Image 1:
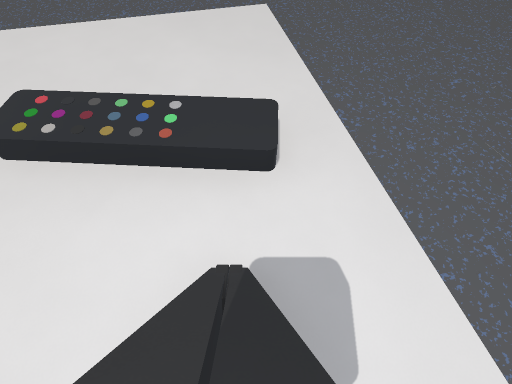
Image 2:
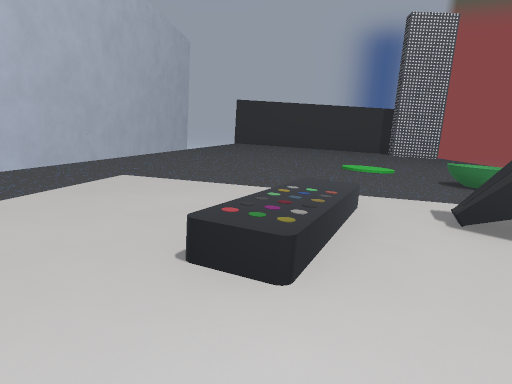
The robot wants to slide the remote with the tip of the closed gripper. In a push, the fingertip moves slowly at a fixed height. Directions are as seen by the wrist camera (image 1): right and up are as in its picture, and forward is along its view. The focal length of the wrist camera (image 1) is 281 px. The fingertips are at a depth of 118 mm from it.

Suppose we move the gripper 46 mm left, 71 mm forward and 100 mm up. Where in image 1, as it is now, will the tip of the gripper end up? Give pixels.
(171, 94)

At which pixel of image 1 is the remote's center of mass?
(140, 128)

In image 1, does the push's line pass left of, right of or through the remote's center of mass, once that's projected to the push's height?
Right of it

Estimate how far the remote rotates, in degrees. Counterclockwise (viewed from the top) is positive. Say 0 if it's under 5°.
39

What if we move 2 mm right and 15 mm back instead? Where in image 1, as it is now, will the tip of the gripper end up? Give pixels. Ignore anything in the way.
(231, 286)
